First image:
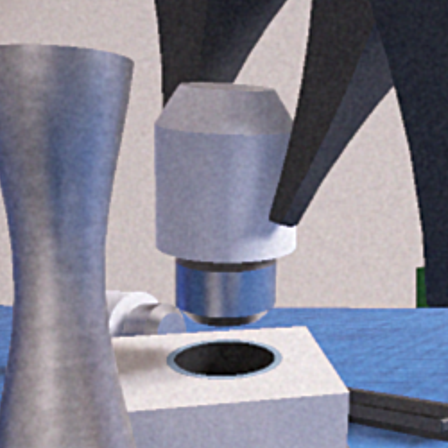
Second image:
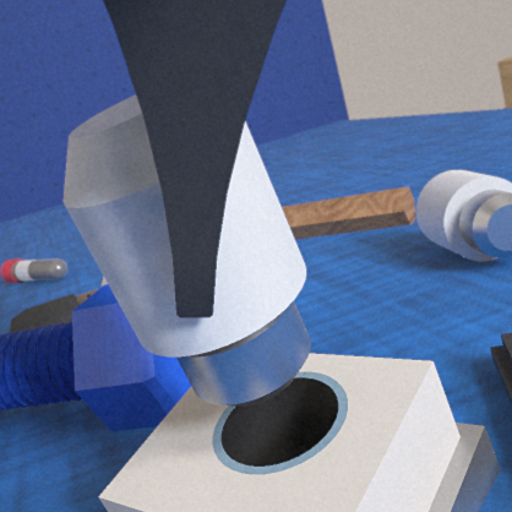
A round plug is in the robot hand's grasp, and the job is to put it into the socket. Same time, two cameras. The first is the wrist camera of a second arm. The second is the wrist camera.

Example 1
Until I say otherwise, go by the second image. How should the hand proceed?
It's lined up and straight, so slide it straight in.
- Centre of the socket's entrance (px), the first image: (225, 358)
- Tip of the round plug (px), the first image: (225, 315)
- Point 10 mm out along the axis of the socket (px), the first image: (225, 308)
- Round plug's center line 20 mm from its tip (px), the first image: (226, 213)
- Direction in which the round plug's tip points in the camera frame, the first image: [-0.07, 0.97, 0.23]
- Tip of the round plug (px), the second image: (257, 375)
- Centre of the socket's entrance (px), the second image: (278, 419)
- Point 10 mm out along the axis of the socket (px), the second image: (253, 368)
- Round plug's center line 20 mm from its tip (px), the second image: (203, 263)
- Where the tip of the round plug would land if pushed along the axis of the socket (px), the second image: (278, 419)
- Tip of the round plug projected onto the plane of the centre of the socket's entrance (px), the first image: (225, 358)
